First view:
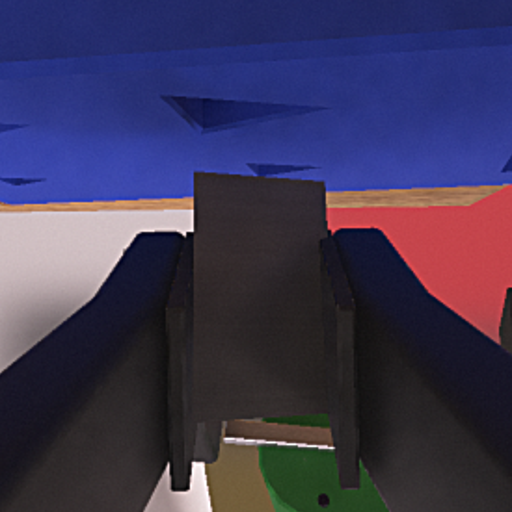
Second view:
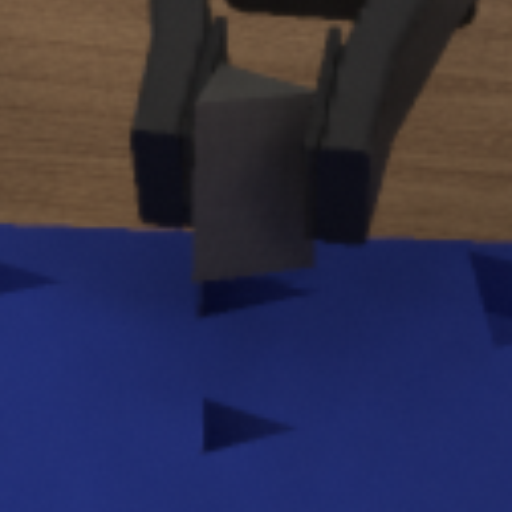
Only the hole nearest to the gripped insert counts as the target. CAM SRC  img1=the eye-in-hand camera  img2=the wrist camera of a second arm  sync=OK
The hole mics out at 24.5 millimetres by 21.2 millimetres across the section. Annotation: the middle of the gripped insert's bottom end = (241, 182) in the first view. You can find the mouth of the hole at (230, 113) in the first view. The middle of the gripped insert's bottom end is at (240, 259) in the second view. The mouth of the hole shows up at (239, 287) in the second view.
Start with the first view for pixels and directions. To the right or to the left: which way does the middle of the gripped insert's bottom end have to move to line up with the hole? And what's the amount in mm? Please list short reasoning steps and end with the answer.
Leading end at (241, 182), hole at (230, 113)
Gap along the axis ≈ 9.2 mm
Pushed straight in, it lands at (240, 124)
Its miss has a component of 9.0 px to the right
Scale that way ≈ 6.38 px/mm
Offset = 9.0 / 6.38 = 1.4 mm
Answer: Left, 1.4 mm
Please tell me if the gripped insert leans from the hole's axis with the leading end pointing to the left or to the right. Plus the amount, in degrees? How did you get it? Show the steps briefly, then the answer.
Leading end at (241, 182)
30 mm back along its center line: (244, 394)
If it were straight, that would be at (244, 394)
The difference has a component of 0.0 px to the right
At about 6.98 px/mm, that's 0.0 / 6.98 = 0.0 mm
Its rear end leans asin(0.0 / 30) = 0° that way
Answer: 0 degrees
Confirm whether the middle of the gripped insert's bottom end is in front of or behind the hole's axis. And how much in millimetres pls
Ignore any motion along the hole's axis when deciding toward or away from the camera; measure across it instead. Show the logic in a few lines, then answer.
The first view: leading end at (241, 182), hole at (230, 113)
The second view: leading end at (240, 259), hole at (239, 287)
Let g be the gap along the axis, d the offset away from the first view's camera, and s the offset to the right in the first view
s ≈ 1.4 mm
In the first view it looks 10.8 mm out along the axis: 0.97 g + 0.23 d = 10.8
In the second view it looks 5.0 mm out along the axis: 0.9 g - 0.42 d - 0.08 s = 5.0
Solving: g = 9.3 mm, d = 7.7 mm
Answer: Behind, 7.7 mm
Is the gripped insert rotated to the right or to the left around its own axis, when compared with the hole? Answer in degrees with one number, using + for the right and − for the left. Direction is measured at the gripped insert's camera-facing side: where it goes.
9
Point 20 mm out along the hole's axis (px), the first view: (232, 250)
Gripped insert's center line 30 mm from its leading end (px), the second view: (246, 99)
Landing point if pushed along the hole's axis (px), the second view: (239, 306)
